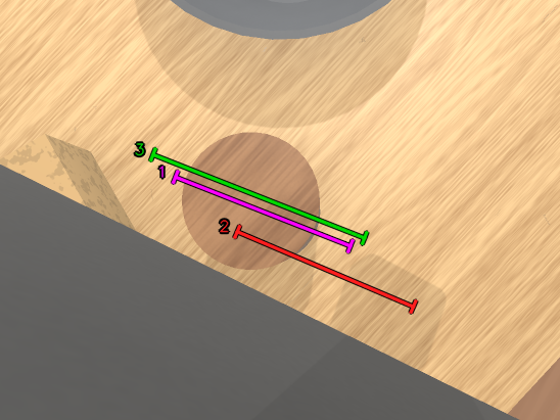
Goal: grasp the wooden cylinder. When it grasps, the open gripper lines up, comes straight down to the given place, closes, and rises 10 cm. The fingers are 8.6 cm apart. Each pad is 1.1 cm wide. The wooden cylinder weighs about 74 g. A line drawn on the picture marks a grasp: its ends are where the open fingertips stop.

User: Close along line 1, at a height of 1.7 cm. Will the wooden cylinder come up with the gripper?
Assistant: Yes
